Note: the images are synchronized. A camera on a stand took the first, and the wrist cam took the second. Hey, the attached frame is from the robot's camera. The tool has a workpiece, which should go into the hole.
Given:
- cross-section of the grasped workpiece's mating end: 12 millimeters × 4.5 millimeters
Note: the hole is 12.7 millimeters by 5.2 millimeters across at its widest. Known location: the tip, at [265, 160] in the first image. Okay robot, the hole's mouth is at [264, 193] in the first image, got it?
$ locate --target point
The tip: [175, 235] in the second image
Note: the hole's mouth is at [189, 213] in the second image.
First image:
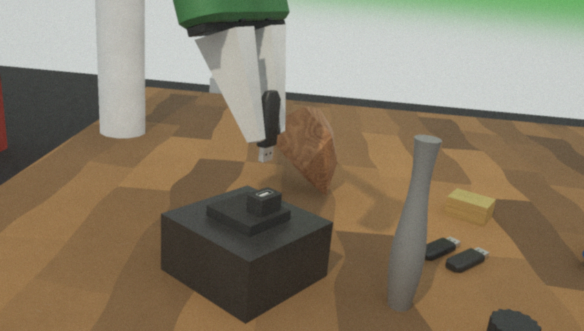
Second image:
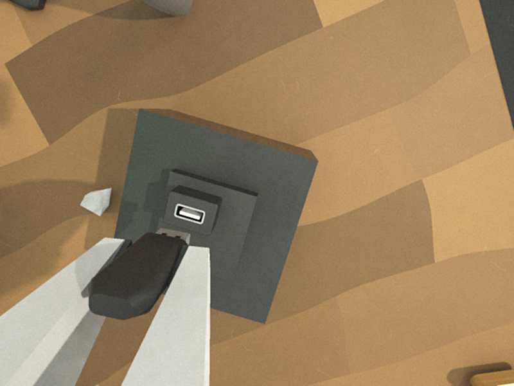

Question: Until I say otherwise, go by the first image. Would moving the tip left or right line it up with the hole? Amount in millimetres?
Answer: right, 1.4 mm
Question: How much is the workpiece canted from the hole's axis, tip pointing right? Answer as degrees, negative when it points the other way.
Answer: -1
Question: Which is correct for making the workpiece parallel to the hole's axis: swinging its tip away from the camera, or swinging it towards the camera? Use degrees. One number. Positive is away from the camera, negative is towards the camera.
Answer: 0
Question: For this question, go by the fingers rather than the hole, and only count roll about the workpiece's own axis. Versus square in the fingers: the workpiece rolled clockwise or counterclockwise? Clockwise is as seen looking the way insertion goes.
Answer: clockwise
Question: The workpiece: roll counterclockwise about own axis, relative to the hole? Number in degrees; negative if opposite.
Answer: 6
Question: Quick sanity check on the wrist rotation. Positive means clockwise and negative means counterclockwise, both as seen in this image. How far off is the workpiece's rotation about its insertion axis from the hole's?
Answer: -6°
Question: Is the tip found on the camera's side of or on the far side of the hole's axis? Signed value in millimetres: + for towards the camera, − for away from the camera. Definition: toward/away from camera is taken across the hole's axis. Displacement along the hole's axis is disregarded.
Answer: 0.6
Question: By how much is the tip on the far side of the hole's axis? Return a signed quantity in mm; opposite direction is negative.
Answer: -0.6
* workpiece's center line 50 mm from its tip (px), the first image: [270, 95]
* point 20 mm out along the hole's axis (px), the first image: [266, 169]
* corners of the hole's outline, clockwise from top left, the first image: [256, 194], [267, 190], [272, 192], [261, 196]
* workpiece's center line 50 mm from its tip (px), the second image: [115, 301]
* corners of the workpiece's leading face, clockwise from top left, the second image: [160, 227], [190, 233], [189, 244], [159, 238]
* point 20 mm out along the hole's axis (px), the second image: [177, 227]
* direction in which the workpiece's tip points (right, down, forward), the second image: [0.08, -0.22, 0.97]
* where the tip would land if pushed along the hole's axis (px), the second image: [192, 215]
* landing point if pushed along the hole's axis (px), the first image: [263, 193]
